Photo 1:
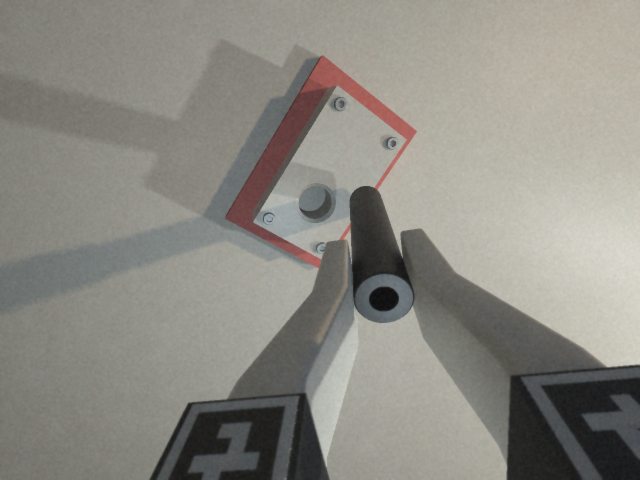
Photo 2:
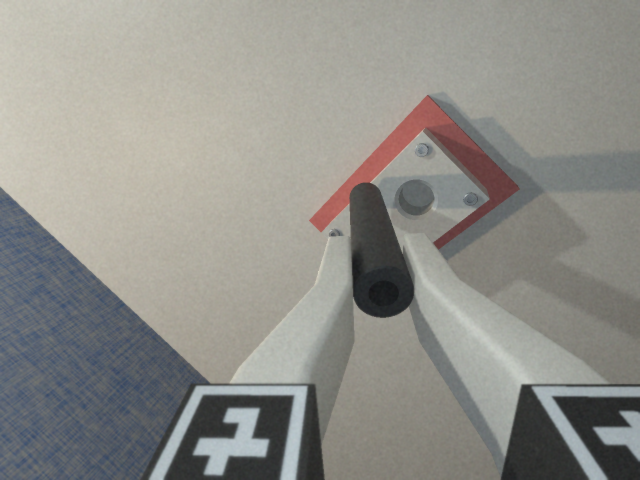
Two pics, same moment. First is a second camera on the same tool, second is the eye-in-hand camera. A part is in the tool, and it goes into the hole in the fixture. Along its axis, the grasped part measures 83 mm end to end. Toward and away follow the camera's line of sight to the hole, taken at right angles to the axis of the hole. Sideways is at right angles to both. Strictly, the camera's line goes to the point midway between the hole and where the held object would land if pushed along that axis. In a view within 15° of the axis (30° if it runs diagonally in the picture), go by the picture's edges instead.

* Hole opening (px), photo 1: (315, 203)
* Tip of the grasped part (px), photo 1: (365, 201)
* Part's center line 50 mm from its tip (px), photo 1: (373, 245)
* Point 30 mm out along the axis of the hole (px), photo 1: (330, 222)
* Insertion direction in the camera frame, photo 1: [-0.20, -0.35, 0.92]
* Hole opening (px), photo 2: (415, 200)
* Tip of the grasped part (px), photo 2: (365, 198)
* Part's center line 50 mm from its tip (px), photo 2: (373, 240)
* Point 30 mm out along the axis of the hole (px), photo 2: (408, 222)
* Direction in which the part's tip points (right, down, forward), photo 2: [0.07, -0.40, 0.92]
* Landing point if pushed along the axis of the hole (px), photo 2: (368, 193)
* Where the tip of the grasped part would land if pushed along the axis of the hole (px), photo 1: (360, 197)
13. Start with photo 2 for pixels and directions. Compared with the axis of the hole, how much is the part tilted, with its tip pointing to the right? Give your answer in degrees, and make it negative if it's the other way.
-14.2
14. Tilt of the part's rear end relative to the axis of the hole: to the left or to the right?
Right
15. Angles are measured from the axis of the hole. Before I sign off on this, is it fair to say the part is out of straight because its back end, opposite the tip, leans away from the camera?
No
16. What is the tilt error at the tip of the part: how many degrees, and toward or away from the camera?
7.3° away from the camera
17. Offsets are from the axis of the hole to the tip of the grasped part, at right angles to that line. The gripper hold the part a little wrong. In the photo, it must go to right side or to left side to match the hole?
Right side
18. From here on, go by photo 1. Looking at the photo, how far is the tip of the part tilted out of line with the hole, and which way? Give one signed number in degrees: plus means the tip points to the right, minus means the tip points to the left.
15.7°
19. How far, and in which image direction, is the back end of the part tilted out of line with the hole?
15.7° to the left
